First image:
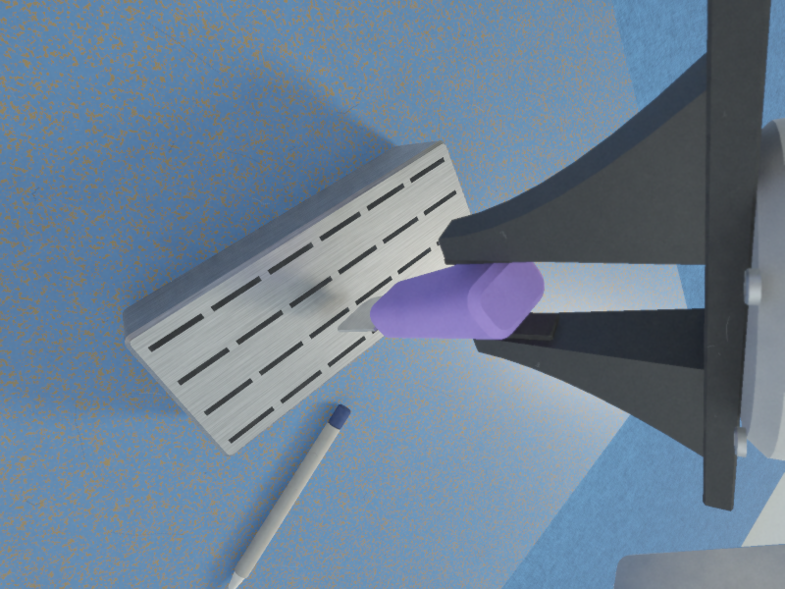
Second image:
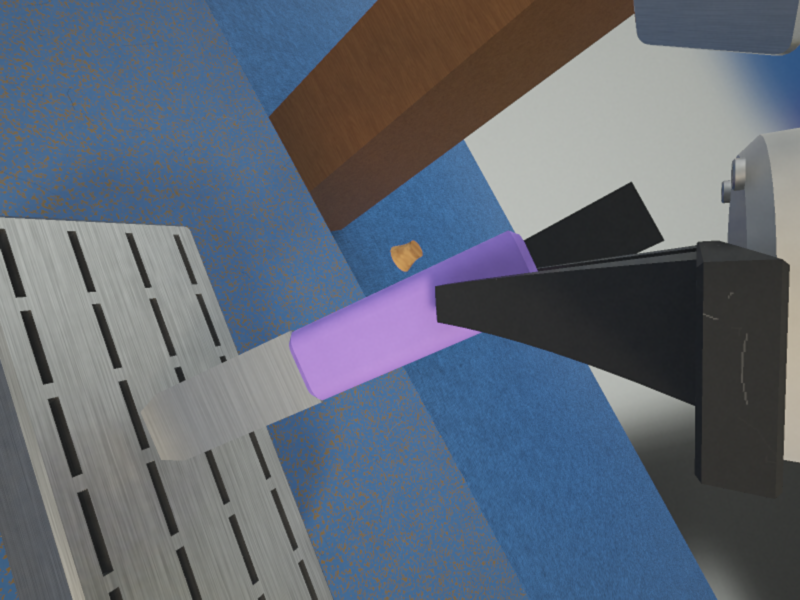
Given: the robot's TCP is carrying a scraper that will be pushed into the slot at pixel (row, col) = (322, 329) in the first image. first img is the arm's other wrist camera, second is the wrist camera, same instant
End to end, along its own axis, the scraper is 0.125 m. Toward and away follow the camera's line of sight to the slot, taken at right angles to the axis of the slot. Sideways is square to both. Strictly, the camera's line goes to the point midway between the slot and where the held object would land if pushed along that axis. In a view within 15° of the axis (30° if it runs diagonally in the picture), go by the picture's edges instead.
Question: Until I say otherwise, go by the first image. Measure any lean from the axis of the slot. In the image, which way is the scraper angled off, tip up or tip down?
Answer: Tip down
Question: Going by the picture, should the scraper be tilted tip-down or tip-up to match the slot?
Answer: tip-up
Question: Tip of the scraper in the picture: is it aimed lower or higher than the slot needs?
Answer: lower
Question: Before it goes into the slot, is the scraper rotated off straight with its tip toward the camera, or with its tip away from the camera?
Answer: It's rotated with its tip away from the camera.
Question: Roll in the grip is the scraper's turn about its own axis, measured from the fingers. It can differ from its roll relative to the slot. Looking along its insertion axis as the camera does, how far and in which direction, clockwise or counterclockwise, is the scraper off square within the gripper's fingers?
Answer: It's 6° counterclockwise off square in the fingers.
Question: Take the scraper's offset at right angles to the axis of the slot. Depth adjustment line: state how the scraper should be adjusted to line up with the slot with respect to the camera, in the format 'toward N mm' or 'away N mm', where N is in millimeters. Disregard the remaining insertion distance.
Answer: toward 4 mm
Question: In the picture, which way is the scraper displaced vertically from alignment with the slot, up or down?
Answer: Up
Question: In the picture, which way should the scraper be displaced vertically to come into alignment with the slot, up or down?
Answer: Down
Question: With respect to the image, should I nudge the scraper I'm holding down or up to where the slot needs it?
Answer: down
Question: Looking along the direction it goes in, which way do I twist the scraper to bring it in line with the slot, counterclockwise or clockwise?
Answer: Twist it 6° clockwise.
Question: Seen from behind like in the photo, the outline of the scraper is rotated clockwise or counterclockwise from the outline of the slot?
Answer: counterclockwise
